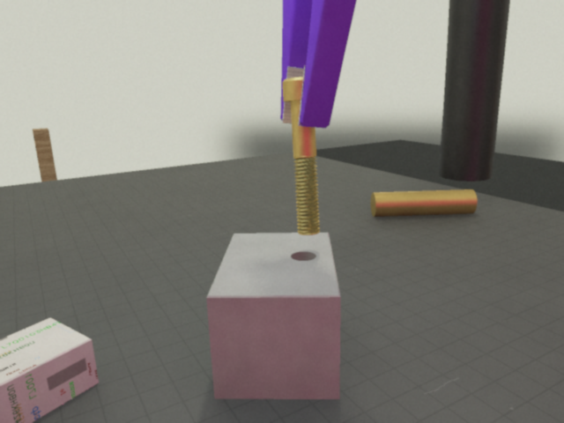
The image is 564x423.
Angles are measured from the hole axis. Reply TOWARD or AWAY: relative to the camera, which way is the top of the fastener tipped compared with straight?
AWAY
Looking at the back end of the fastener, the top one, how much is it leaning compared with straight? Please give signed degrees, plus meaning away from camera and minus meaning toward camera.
+5°
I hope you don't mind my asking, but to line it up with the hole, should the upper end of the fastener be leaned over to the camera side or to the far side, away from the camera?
Camera side
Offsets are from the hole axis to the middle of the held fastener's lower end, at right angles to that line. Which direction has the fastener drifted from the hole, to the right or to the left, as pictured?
It has drifted to the right.
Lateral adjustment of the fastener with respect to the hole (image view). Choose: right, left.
Left
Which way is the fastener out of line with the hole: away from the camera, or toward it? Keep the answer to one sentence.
It is out of line away from the camera.
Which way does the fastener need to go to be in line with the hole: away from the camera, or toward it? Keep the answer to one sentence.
It needs to go toward the camera.
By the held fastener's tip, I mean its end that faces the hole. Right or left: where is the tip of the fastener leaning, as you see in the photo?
right
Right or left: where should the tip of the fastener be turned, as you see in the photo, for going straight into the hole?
left
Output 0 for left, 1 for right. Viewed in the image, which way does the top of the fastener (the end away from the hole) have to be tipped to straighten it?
1
